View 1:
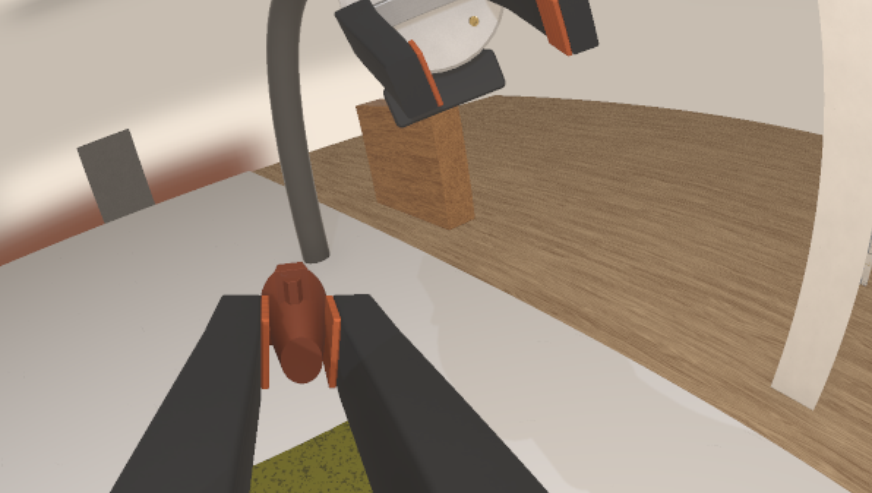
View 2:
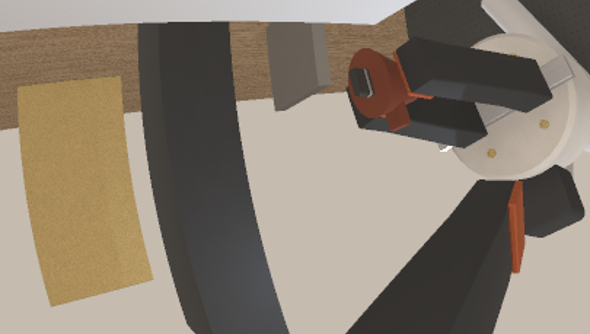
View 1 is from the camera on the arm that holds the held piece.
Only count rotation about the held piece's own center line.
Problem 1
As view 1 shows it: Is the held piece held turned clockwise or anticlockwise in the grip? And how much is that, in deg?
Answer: 7 degrees anticlockwise
